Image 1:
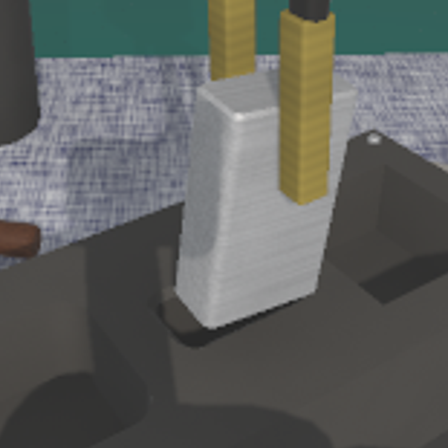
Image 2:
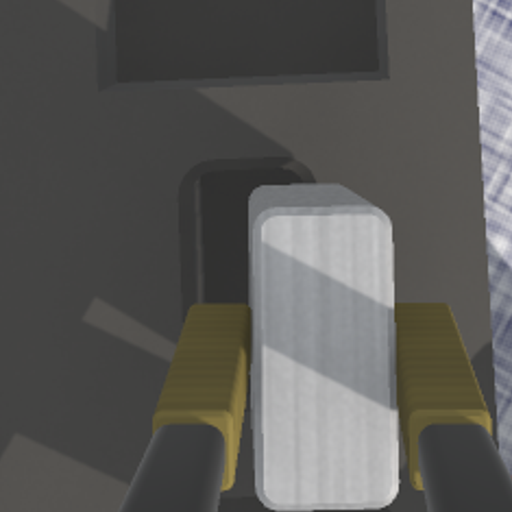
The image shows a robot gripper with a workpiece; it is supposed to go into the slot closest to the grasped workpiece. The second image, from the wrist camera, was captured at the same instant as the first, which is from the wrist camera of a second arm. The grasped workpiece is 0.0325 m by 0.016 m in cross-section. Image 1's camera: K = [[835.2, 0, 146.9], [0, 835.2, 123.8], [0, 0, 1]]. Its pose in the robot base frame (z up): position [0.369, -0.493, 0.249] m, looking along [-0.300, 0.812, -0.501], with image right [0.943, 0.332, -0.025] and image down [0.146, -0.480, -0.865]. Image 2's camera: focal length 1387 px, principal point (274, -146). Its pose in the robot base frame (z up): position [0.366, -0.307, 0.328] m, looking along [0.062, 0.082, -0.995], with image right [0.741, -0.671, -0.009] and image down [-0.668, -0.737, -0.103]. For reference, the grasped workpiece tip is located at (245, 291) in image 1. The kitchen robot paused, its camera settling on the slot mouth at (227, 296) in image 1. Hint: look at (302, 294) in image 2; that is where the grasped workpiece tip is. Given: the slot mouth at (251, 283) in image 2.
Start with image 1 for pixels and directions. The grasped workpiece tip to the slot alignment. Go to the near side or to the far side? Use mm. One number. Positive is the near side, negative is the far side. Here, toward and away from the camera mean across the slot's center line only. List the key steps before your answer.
Leading end at (245, 291), slot at (227, 296)
Gap along the axis ≈ 7.6 mm
Pushed straight in, it lands at (244, 315)
Its miss has a component of 17.8 px to the near side
Scale that way ≈ 2.78 px/mm
Offset = 17.8 / 2.78 = 6.4 mm
Final answer: -6.4
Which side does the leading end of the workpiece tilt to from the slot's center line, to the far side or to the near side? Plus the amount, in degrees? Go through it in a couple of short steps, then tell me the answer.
If it were straight, the workpiece would be seen about 49° from end-on
It's seen about 50° from end-on
Its back end leans 50 - 49 = 1° to the far side, so its leading end points to the near side
Final answer: Near side, 1 deg
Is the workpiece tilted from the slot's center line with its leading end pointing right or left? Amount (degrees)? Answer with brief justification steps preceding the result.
Leading end at (245, 291)
50 mm back along its center line: (275, 109)
If it were straight, that would be at (253, 109)
The difference has a component of 21.9 px right
At about 4.81 px/mm, that's 21.9 / 4.81 = 4.6 mm
Its back end leans asin(4.6 / 50) = 5° that way, so its leading end points left
Final answer: Left, 5 deg
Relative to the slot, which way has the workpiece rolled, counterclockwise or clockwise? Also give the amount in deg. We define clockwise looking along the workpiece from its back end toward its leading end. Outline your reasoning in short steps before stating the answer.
Across its leading end, its midline runs from (191, 310) to (296, 274)
Matched to the slot, that would run from (192, 311) to (295, 273)
So it's rolled about 2° clockwise
Final answer: Clockwise, 2 deg
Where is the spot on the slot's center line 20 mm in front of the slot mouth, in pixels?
(229, 233)
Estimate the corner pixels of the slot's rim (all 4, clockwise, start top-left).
(149, 301), (260, 253), (304, 292), (189, 346)
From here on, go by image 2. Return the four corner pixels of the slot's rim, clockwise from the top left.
(189, 173), (304, 168), (314, 395), (198, 400)
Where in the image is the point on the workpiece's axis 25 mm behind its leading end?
(310, 318)
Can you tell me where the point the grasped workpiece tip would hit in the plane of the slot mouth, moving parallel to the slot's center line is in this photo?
(301, 284)
